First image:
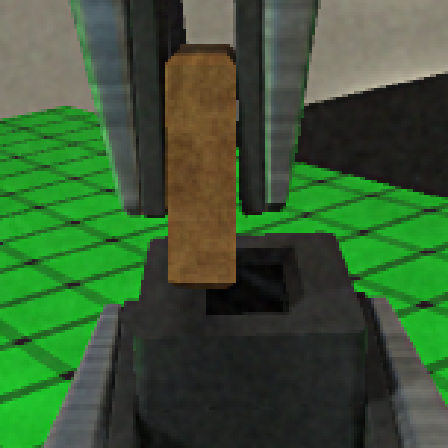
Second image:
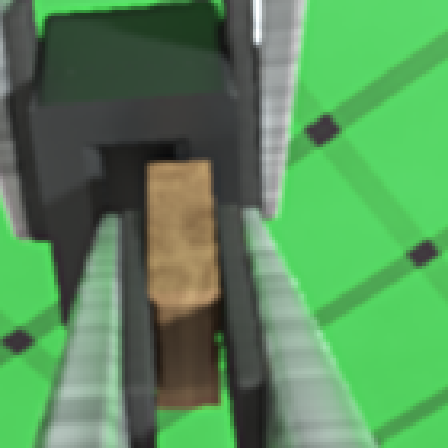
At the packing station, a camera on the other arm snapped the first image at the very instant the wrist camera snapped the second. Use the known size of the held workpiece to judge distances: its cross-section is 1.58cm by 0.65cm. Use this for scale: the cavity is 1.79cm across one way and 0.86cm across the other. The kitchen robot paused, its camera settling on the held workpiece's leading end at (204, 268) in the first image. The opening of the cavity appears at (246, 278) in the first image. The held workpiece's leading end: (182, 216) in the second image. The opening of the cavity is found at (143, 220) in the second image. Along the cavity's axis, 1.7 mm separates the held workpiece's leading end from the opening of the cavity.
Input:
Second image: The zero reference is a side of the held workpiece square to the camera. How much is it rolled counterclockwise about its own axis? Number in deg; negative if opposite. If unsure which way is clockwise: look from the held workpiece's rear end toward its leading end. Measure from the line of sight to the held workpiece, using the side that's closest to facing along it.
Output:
1
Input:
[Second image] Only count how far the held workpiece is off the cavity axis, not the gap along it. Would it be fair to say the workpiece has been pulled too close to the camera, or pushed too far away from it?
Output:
pulled
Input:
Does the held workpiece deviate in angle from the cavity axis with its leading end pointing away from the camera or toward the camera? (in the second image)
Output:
toward
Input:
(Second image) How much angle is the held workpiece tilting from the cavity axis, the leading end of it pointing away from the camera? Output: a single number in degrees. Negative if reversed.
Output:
-3
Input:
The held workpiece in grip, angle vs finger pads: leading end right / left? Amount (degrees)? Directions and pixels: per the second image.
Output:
right, 2 degrees
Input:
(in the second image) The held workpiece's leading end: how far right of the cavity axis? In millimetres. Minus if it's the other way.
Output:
4
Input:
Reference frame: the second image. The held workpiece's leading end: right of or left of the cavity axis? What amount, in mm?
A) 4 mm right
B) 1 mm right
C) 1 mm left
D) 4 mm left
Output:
A
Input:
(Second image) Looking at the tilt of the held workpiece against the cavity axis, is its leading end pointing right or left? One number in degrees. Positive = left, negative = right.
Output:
-2
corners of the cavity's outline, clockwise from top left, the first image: (206, 253), (281, 250), (291, 307), (204, 310)
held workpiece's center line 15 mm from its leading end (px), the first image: (203, 125)
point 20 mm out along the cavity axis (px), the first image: (241, 89)
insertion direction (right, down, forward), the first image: [0.02, 0.93, 0.37]
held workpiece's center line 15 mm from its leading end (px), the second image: (185, 306)
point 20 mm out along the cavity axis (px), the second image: (147, 334)
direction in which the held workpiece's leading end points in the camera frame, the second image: [-0.01, -0.62, 0.79]
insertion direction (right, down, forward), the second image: [-0.03, -0.57, 0.82]
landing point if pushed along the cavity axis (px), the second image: (181, 207)
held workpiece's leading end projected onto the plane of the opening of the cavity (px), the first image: (205, 284)
